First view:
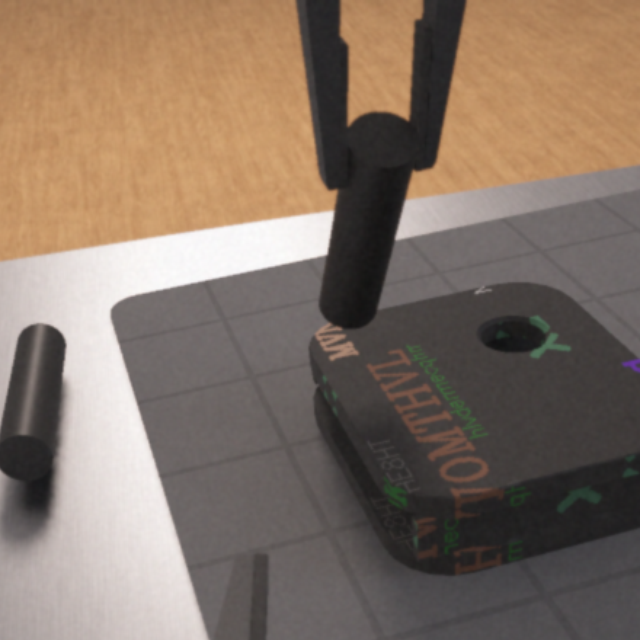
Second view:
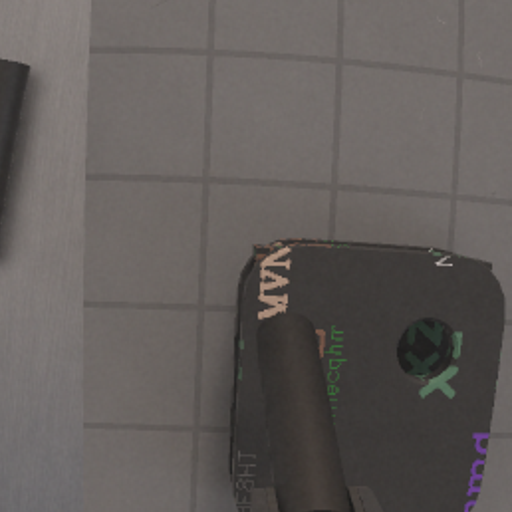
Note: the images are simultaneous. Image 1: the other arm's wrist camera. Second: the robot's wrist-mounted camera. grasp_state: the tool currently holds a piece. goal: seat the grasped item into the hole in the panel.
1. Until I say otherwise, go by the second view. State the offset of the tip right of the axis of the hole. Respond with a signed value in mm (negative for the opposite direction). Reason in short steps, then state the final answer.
Tip at [285, 335], hole at [427, 351]
Gap along the axis ≈ 15.9 mm
Pushed straight in, it lands at [277, 323]
Its miss has a component of 151.1 px left
Scale that way ≈ 3.51 px/mm
Offset = 151.1 / 3.51 = 43.0 mm
So: -43.0

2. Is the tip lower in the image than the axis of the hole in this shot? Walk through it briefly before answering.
Tip at [285, 335], hole at [427, 351]
Gap along the axis ≈ 15.9 mm
Pushed straight in, it lands at [277, 323]
Its miss has a component of 26.7 px up in the image
Scale that way ≈ 3.56 px/mm
Offset = 26.7 / 3.56 = 7.5 mm
So: no

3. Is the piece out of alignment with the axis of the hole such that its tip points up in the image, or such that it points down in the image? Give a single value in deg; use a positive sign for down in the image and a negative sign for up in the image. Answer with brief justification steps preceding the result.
Tip at [285, 335]
50 mm back along its center line: [310, 492]
If it were straight, that would be at [322, 388]
The difference has a component of 115.1 px down in the image
At about 4.79 px/mm, that's 115.1 / 4.79 = 24.0 mm
Its tail end leans asin(24.0 / 50) = 29° that way, so its tip points up in the image
So: -29
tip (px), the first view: [348, 304]
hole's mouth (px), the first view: [513, 333]
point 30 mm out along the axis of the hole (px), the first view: [517, 229]
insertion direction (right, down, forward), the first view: [0.09, 0.82, 0.57]
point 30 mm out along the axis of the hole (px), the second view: [464, 378]
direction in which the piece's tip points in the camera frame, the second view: [-0.01, -0.70, 0.72]
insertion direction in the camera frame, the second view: [-0.01, -0.27, 0.96]
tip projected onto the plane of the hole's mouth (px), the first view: [351, 358]

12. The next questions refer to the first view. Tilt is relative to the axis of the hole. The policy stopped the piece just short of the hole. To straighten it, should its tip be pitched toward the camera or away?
Its tip should be pitched toward the camera.

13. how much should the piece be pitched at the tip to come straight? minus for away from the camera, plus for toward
+27°
